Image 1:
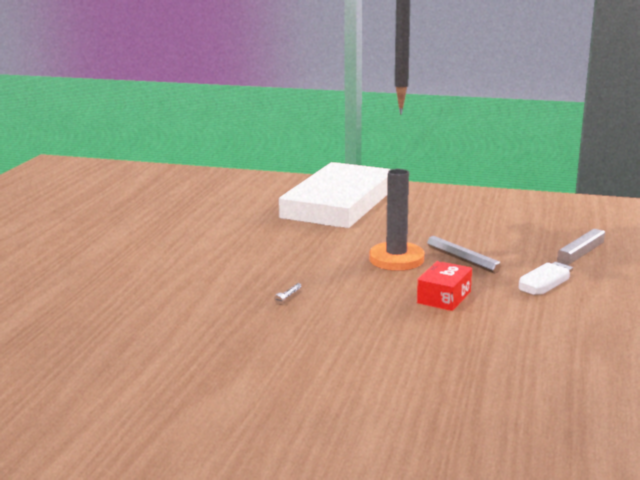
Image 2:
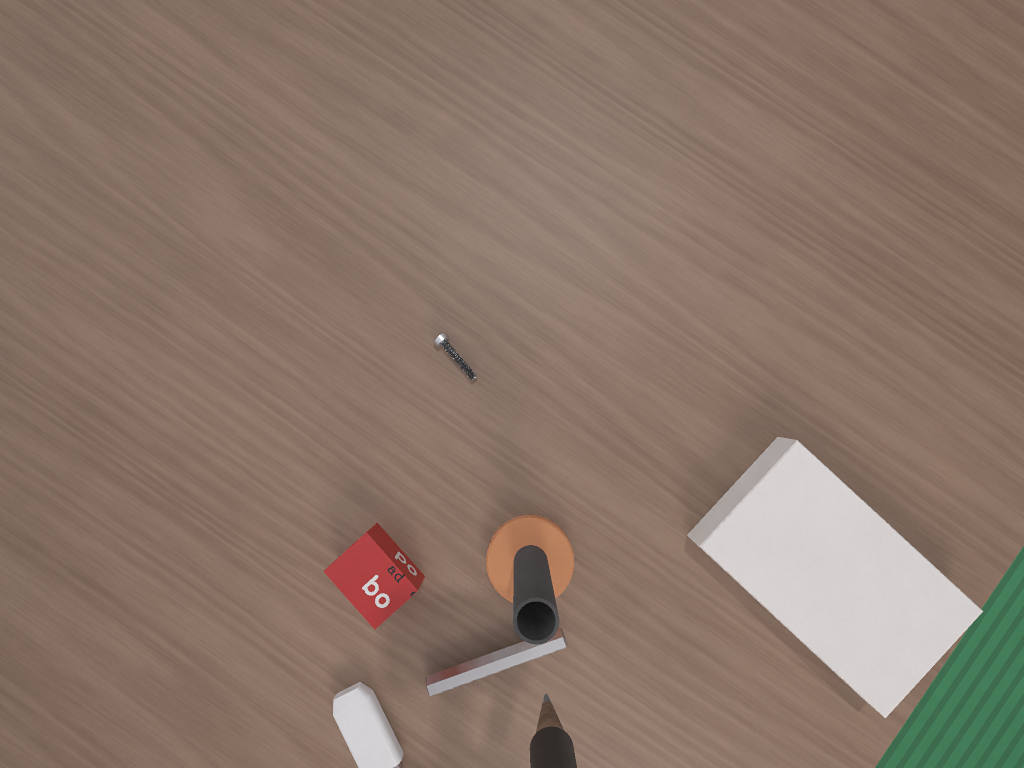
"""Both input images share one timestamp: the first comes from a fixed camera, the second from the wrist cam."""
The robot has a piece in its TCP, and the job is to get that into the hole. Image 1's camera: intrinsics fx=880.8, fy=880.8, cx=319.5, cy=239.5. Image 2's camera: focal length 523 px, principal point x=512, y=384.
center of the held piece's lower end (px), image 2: x=546, y=695
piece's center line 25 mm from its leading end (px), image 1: x=401, y=79
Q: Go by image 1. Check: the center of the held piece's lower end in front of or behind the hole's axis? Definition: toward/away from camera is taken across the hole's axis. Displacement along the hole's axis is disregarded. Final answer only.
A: behind
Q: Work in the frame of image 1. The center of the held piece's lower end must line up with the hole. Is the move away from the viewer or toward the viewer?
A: toward
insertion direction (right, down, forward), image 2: [0.01, 0.02, 1.00]
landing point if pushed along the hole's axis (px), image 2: x=538, y=625
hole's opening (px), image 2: x=536, y=621
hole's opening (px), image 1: x=398, y=171
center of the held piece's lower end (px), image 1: x=400, y=115
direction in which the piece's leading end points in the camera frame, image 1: [0.01, 0.93, 0.37]
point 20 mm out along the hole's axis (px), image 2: x=538, y=650
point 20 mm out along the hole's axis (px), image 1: x=398, y=144
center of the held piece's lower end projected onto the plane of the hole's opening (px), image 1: x=399, y=171
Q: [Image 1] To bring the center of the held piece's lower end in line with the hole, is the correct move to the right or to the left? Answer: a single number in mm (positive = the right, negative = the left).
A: -1.0
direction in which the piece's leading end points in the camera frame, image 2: [0.00, 0.02, 1.00]
